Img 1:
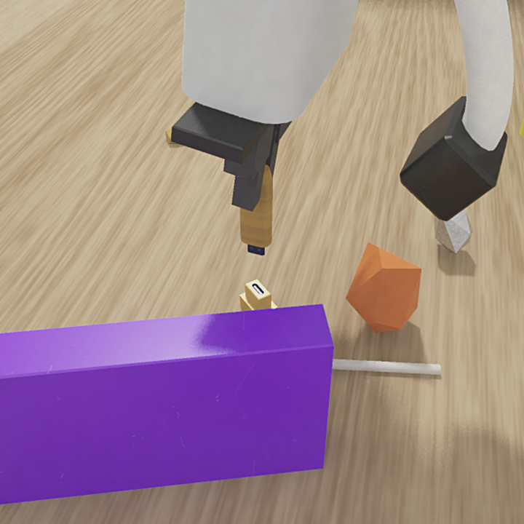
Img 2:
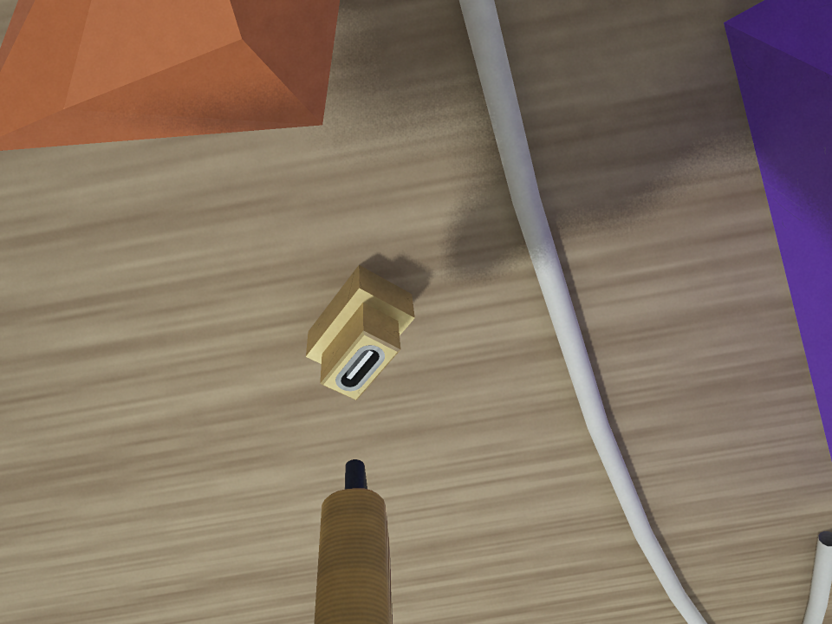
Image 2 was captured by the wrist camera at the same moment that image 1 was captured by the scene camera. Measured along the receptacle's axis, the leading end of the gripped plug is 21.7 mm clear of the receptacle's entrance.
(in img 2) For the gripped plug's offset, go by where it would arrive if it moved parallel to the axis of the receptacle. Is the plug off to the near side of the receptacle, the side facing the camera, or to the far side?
far

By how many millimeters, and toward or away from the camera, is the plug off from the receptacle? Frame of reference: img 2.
0.6 mm away from the camera.

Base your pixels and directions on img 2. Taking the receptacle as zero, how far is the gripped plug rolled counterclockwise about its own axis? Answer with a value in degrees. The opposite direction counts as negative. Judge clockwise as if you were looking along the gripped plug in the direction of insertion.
+38

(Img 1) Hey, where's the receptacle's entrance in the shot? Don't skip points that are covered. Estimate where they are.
(257, 288)

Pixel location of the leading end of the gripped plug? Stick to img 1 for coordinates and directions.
(256, 252)

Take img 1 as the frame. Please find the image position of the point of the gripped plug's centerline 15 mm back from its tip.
(256, 226)

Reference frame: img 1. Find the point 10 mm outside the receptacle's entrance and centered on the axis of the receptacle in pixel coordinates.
(257, 273)

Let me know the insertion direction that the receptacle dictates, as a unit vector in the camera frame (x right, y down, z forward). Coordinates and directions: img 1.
[0.02, 0.76, 0.65]

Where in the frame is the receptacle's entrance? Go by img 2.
(359, 368)

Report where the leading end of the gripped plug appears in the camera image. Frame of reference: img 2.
(357, 479)

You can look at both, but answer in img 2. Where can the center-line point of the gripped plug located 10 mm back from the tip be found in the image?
(356, 544)

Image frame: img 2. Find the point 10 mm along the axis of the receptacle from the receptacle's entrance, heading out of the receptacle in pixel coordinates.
(360, 413)

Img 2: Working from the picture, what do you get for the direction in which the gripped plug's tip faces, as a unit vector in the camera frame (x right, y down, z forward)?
[-0.06, -0.57, 0.82]

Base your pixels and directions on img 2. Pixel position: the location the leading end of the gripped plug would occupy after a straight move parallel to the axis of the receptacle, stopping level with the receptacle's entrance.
(356, 371)

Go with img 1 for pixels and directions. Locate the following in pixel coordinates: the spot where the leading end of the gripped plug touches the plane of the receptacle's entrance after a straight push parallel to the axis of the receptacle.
(257, 287)
